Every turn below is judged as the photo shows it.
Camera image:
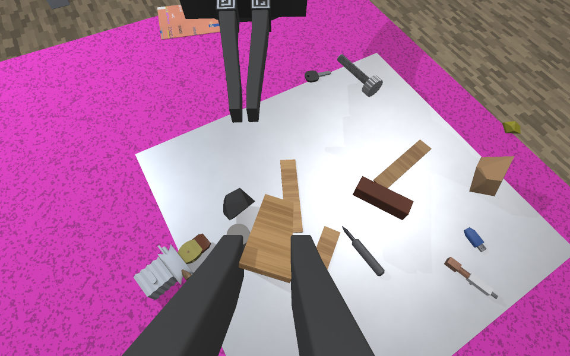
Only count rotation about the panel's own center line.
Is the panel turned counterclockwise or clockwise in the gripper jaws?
clockwise
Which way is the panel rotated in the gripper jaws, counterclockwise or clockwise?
clockwise
